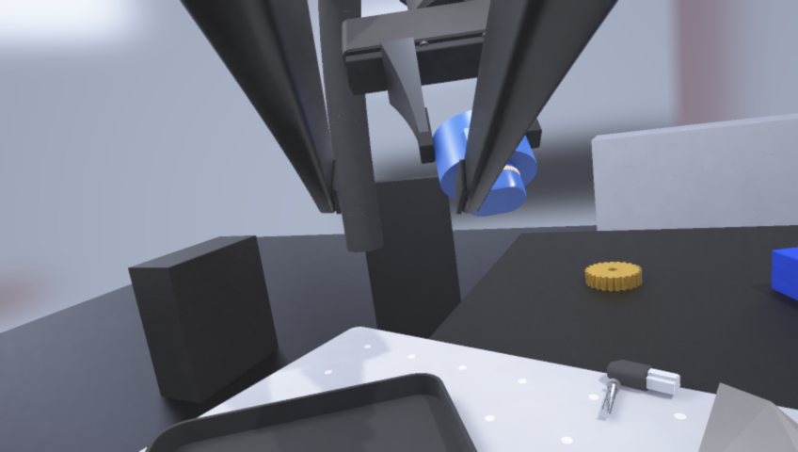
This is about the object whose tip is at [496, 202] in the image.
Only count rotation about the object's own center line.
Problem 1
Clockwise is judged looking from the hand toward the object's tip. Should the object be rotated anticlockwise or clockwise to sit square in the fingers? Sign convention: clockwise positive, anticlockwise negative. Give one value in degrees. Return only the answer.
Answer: -4
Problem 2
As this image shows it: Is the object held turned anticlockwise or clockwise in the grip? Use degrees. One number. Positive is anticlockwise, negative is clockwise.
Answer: 4
